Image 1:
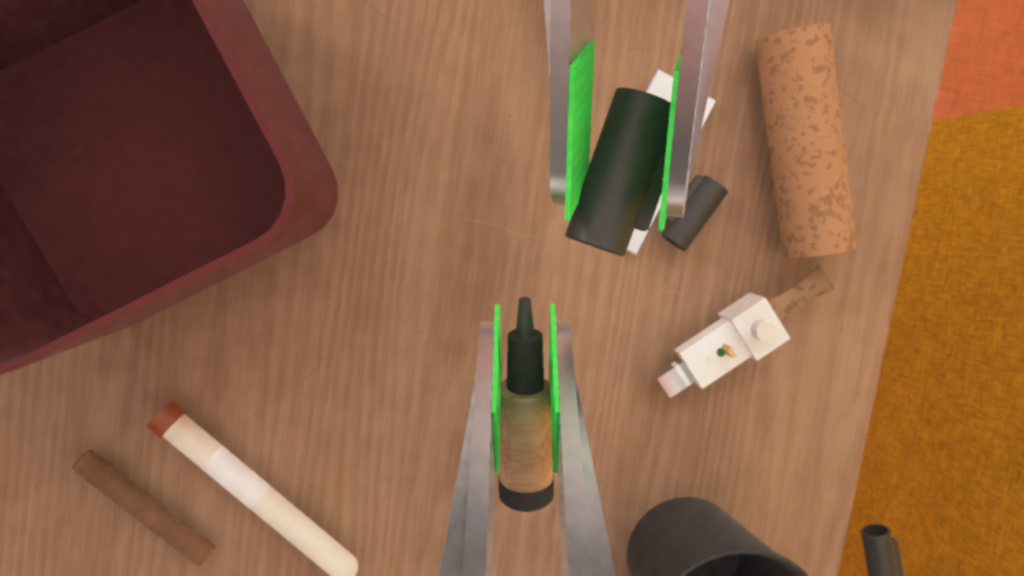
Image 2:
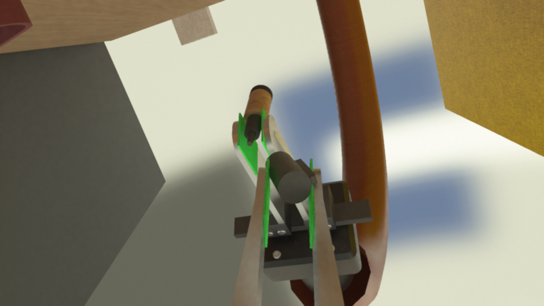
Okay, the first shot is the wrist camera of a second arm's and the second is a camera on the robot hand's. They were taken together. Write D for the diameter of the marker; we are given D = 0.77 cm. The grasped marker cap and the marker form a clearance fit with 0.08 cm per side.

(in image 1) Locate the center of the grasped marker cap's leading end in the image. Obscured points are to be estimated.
[594, 246]

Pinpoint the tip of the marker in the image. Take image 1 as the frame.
[524, 299]

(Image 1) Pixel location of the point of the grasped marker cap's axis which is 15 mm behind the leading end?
[621, 168]

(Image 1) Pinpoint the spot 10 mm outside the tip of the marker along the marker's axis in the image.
[524, 250]

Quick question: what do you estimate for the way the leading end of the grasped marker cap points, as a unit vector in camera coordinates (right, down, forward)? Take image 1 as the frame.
[-0.33, 0.94, 0.07]

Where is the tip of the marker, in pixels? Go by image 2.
[249, 143]

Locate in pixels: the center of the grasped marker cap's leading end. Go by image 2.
[279, 165]

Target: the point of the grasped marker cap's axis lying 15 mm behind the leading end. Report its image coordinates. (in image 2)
[287, 176]

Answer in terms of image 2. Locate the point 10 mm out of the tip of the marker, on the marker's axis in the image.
[246, 157]

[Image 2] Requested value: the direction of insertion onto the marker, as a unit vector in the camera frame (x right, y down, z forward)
[0.09, -0.57, 0.81]

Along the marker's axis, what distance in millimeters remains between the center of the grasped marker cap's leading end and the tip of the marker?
12.2 mm

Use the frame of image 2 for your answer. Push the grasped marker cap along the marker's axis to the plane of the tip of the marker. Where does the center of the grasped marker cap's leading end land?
[281, 148]

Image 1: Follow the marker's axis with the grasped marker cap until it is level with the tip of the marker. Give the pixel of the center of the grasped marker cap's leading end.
[592, 308]

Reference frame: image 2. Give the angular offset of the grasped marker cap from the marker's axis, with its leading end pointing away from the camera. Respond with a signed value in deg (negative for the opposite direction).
23

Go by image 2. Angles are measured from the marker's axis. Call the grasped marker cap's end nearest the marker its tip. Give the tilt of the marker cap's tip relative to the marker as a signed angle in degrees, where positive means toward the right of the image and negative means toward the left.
-11°

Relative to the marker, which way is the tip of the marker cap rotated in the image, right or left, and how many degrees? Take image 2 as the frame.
Left, 11 degrees

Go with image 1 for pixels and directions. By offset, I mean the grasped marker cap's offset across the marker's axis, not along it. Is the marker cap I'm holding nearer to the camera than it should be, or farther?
It's nearer than it should be.

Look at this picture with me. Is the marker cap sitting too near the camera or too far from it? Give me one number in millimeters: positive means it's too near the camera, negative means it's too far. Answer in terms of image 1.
+4.2 mm

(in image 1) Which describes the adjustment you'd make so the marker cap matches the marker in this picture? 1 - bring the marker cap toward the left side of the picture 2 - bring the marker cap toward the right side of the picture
1

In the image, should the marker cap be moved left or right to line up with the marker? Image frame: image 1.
Left
